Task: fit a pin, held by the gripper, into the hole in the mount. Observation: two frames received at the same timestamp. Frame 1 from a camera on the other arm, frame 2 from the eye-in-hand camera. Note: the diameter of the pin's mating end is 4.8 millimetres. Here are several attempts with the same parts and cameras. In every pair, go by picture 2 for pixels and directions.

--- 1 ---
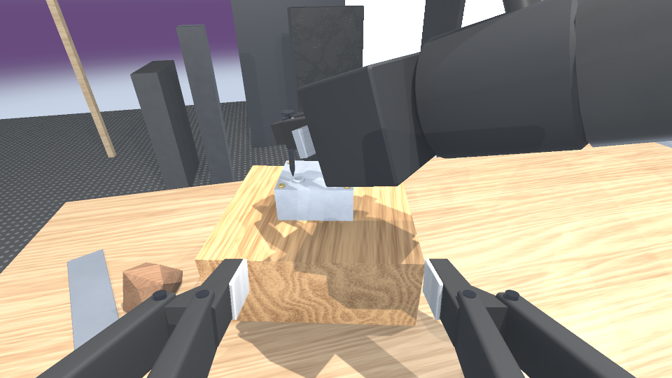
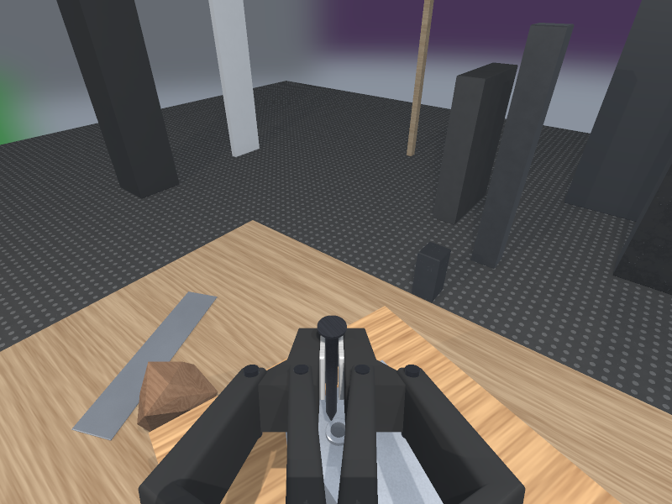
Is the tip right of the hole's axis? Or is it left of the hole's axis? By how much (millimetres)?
left, 3 mm
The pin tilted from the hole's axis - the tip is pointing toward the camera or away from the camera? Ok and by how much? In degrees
0.0°

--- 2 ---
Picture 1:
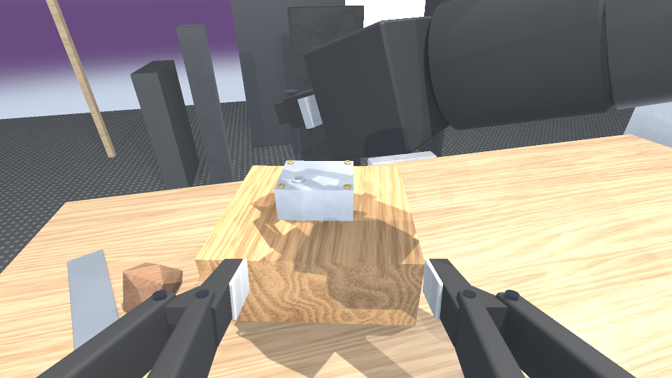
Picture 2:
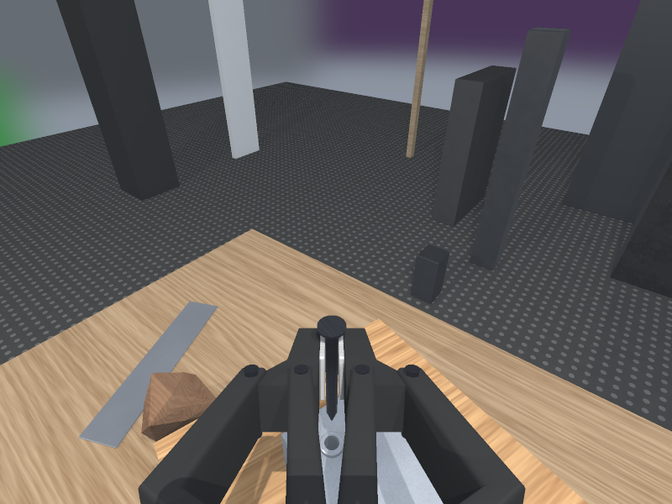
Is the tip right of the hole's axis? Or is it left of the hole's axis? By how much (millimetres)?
0 mm
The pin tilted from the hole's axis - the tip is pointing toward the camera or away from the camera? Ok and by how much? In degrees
0.0°
